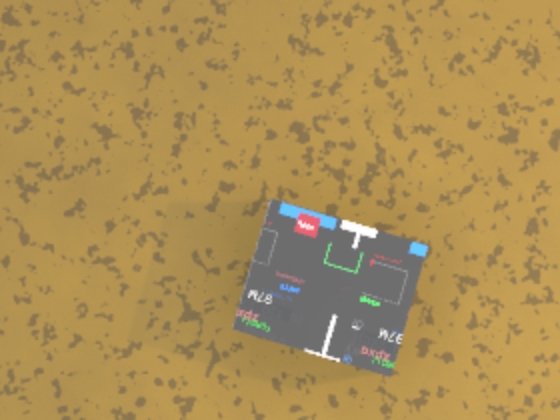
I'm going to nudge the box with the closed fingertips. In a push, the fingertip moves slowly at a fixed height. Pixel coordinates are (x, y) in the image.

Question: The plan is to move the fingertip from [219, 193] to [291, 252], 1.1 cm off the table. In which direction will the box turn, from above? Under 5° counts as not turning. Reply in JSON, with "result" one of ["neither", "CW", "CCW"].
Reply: {"result": "neither"}
